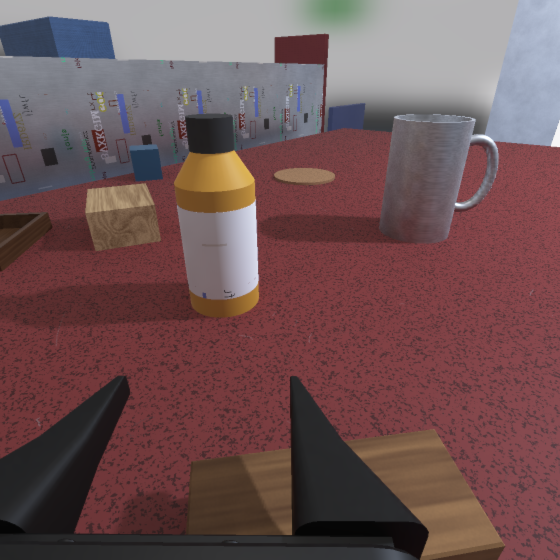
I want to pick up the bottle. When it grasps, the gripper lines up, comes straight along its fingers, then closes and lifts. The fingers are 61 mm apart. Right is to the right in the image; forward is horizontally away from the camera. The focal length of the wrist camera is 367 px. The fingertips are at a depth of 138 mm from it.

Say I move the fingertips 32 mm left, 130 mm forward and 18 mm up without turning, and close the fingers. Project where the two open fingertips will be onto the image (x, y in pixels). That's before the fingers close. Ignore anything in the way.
(145, 218) and (237, 218)

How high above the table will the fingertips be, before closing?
66 mm

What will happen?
A finger hits the bottle on the way in.

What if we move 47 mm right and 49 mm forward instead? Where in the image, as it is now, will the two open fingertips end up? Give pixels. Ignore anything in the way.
(258, 310) and (382, 311)

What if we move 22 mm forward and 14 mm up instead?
(140, 317) and (288, 318)

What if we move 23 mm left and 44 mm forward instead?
(114, 316) and (240, 316)
